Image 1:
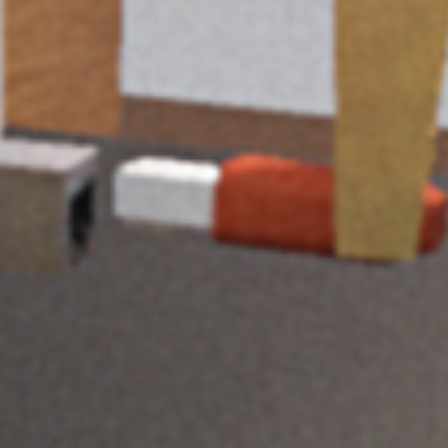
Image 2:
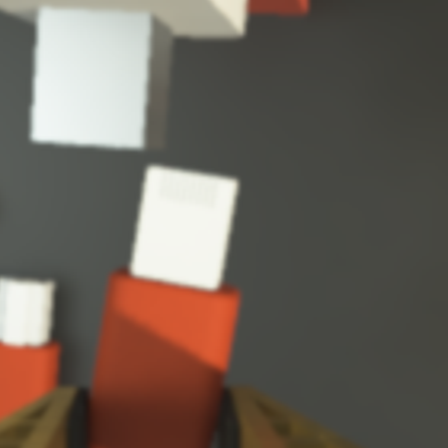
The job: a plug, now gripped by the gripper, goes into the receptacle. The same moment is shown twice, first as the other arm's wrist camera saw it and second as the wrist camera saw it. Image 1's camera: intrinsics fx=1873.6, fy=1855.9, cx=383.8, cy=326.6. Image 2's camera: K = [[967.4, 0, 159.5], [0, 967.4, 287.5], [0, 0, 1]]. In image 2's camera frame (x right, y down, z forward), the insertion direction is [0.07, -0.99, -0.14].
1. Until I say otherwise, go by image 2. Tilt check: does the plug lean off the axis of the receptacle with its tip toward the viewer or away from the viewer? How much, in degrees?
1° toward
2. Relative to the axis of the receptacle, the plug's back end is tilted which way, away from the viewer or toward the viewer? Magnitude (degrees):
1° away
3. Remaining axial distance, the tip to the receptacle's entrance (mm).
3.0 mm
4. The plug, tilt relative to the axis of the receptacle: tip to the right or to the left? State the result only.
Right
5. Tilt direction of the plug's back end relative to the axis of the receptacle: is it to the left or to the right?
Left
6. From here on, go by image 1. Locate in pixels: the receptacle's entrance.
(81, 211)
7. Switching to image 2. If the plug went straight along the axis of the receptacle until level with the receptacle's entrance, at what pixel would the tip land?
(195, 151)
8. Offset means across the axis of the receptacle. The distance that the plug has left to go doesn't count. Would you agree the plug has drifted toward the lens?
Yes
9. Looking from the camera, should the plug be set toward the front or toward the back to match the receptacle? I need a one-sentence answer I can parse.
It should be set toward the back.
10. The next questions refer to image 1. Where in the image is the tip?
(128, 187)
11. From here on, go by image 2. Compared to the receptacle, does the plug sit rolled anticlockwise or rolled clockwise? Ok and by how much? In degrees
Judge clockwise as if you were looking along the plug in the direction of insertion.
4° clockwise
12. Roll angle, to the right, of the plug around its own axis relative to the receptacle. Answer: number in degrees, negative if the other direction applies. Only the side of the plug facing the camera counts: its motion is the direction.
4
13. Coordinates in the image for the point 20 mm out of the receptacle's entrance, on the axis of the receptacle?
(92, 285)
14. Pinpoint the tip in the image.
(193, 173)
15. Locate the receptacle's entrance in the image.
(101, 144)
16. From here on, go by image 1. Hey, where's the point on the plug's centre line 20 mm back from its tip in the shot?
(263, 203)
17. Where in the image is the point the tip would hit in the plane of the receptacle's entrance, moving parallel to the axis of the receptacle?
(108, 185)
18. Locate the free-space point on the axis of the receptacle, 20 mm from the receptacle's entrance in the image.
(225, 224)
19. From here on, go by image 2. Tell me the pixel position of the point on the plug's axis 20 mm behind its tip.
(170, 314)
